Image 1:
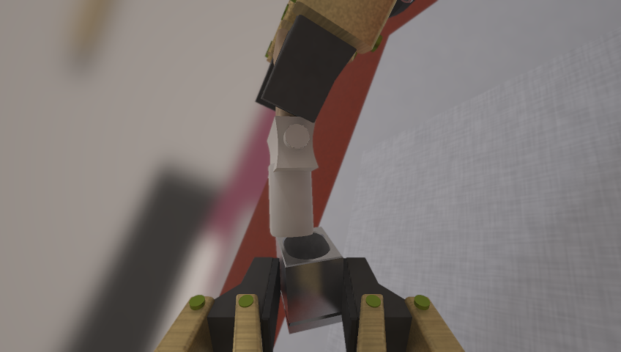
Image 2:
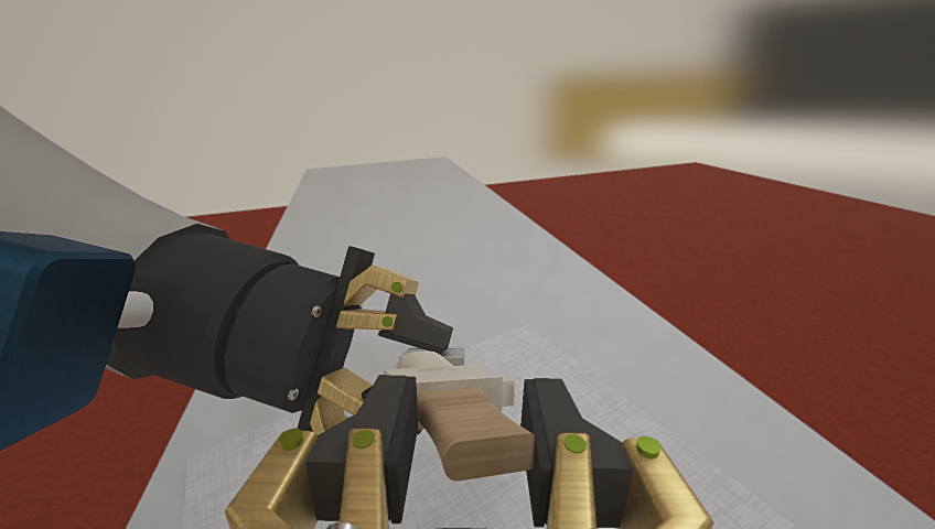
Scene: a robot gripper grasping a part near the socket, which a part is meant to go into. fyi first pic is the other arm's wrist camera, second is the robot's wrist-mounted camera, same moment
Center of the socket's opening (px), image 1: (306, 243)
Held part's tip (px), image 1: (291, 233)
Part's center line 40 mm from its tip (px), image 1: (287, 127)
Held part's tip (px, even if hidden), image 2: (420, 370)
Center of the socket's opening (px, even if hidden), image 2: (431, 383)
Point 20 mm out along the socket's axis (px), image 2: (425, 395)
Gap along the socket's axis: 7 mm
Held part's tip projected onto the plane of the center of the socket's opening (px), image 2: (422, 367)
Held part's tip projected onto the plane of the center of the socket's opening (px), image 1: (292, 250)

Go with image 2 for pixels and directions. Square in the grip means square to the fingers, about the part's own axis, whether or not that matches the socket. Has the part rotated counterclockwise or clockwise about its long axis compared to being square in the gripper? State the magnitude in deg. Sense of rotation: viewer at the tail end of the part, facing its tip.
Clockwise, 1°

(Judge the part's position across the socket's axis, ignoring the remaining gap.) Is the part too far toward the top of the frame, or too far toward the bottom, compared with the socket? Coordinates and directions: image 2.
Too far toward the top

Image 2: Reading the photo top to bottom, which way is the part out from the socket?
Toward the top

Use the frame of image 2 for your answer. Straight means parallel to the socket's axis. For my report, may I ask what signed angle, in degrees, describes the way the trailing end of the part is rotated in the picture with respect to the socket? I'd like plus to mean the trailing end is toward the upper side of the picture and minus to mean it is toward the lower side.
-4°

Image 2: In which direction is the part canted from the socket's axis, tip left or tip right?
Left

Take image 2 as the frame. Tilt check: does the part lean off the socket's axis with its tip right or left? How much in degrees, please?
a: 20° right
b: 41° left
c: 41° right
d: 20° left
d
